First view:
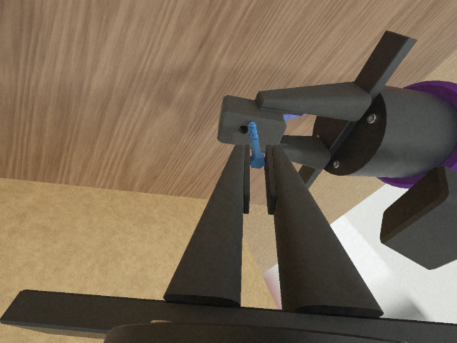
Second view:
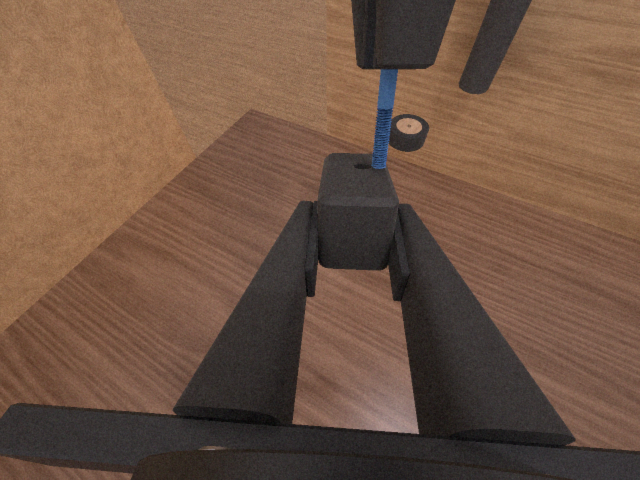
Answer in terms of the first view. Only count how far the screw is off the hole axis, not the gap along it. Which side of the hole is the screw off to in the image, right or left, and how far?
Right, 4.5 mm

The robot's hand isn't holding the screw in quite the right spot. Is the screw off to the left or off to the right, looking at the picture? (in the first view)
It's off to the right.

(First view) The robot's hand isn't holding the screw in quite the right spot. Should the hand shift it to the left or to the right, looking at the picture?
It should shift it to the left.

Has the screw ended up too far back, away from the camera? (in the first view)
No
